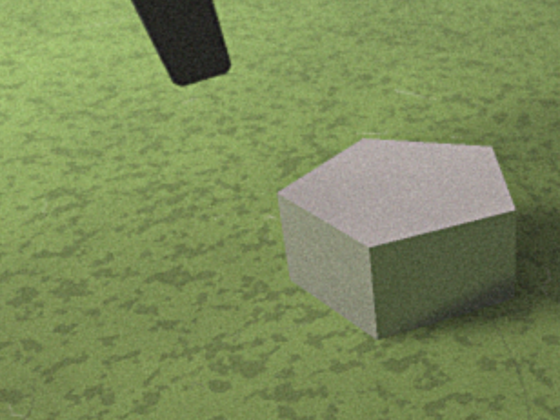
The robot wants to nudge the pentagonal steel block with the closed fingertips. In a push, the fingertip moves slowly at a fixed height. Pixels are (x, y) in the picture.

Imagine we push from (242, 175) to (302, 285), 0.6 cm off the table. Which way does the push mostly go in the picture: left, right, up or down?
down

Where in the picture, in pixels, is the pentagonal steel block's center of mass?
(407, 227)

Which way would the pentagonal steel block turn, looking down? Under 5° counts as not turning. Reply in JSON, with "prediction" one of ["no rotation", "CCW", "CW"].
{"prediction": "CCW"}
